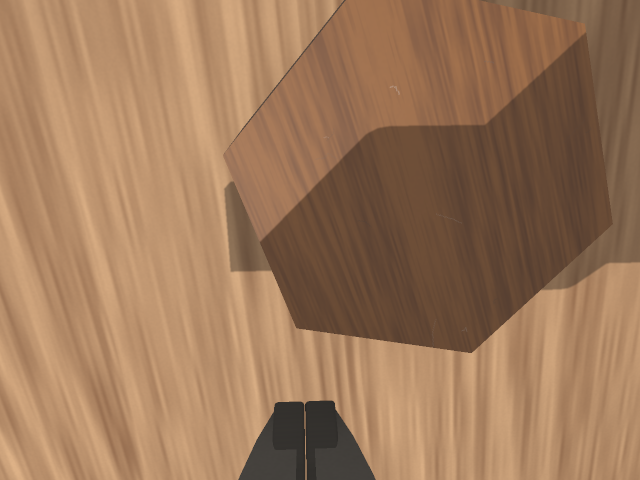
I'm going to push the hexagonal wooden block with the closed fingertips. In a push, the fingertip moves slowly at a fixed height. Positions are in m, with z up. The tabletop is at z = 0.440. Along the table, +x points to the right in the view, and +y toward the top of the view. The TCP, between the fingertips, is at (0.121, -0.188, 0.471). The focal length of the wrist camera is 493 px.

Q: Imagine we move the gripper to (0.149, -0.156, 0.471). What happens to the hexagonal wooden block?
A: It slides, and turns counterclockwise by about 15° (seen from above).

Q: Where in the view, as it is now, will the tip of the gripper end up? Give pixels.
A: (439, 289)

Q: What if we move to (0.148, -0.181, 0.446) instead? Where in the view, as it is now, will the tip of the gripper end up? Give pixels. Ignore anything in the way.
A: (401, 331)
